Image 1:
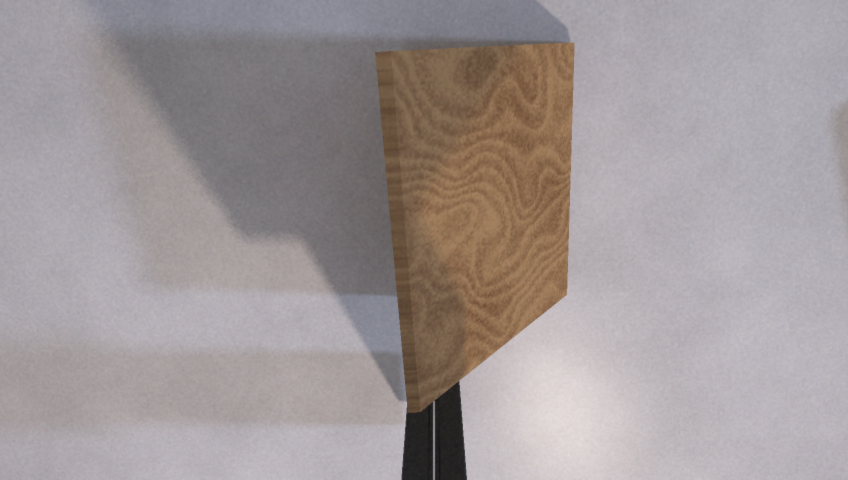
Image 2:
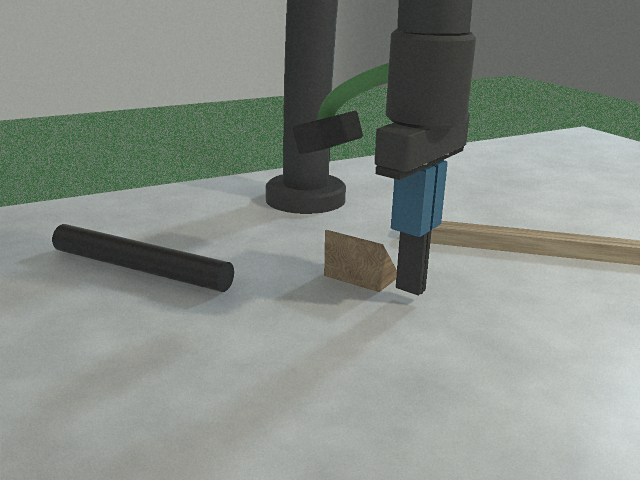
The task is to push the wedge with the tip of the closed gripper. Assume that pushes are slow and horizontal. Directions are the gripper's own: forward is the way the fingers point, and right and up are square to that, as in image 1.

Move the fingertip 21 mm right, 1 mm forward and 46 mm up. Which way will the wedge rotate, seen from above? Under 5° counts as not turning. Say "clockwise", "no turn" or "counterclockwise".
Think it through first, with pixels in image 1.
The push goes from [434, 412] to [532, 232].
In image 1, it goes mostly up.
The center of mass is at [468, 199]. Projected to the push's height, it's at [466, 191].
The push's line passes right of the center of mass.
Pushing up, right of the center of mass, turns it counterclockwise.
Answer: counterclockwise

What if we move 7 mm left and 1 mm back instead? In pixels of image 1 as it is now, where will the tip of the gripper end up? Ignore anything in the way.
[404, 417]
